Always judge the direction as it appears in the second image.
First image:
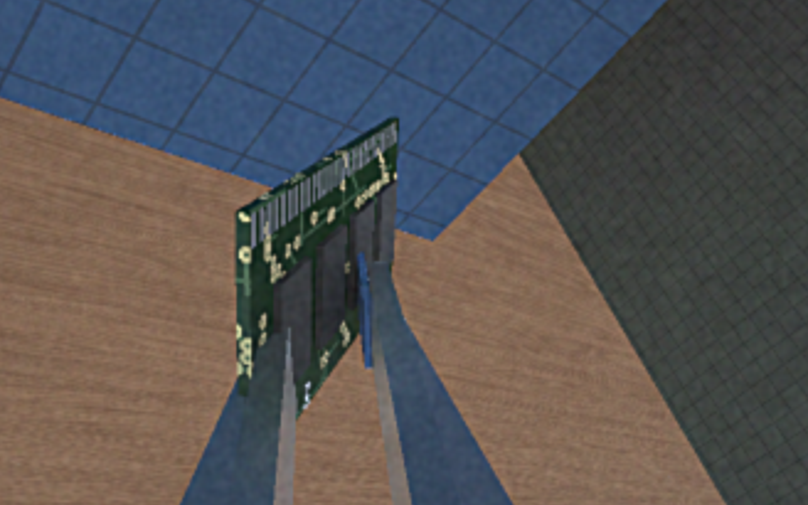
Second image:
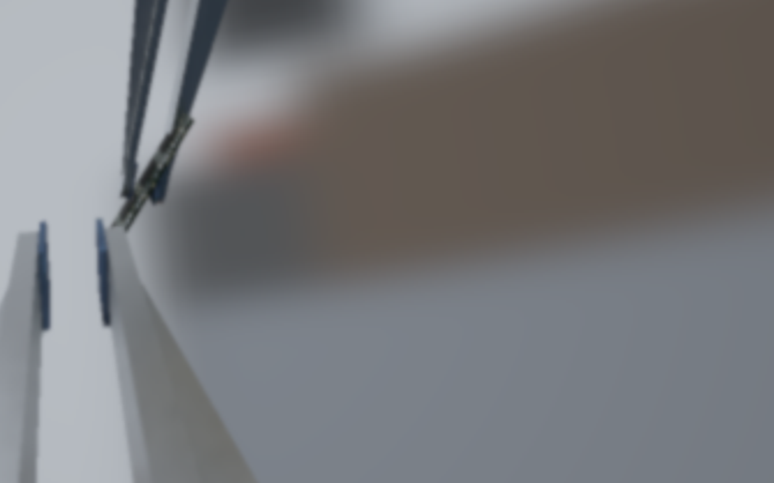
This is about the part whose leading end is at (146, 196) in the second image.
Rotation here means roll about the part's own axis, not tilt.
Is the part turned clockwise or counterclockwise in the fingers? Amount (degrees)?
20° clockwise
